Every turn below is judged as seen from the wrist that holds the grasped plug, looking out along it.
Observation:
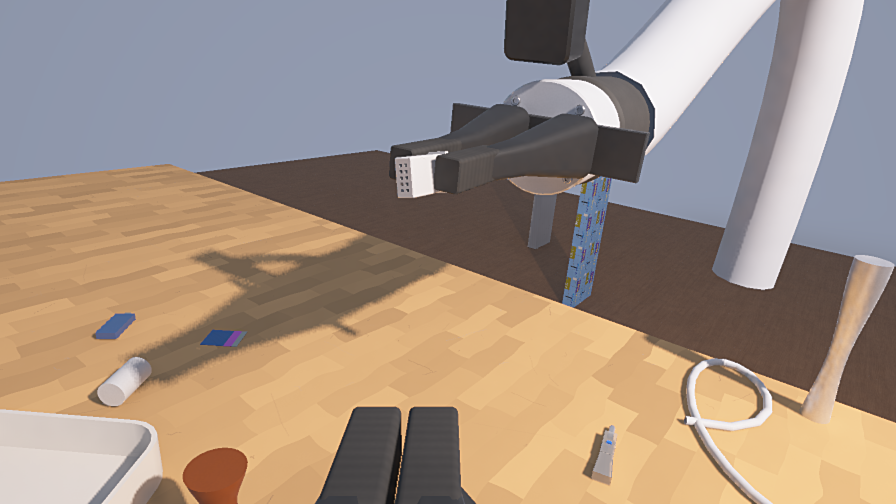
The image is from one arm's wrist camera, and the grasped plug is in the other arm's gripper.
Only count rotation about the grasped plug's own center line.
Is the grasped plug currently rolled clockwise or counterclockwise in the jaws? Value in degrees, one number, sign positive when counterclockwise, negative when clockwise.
-12.2
